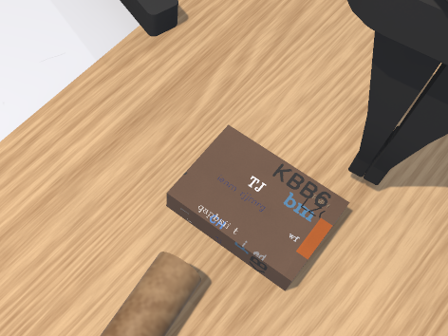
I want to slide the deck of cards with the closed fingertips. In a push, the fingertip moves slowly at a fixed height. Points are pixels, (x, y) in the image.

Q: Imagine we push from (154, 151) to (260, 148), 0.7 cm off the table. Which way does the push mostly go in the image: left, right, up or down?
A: right

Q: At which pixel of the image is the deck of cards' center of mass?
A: (255, 204)

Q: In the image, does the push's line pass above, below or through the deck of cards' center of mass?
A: Above it

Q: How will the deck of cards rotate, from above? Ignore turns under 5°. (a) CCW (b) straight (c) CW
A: c
